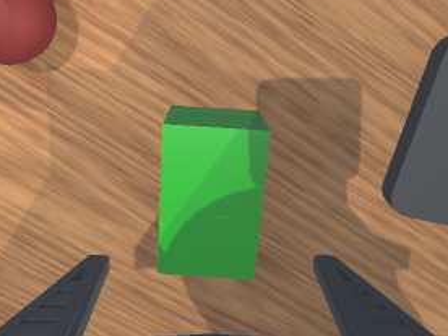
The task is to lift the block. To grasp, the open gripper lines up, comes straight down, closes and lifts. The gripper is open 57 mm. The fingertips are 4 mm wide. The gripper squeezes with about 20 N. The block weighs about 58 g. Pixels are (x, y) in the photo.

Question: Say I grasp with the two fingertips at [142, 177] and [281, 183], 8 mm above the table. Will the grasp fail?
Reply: No.
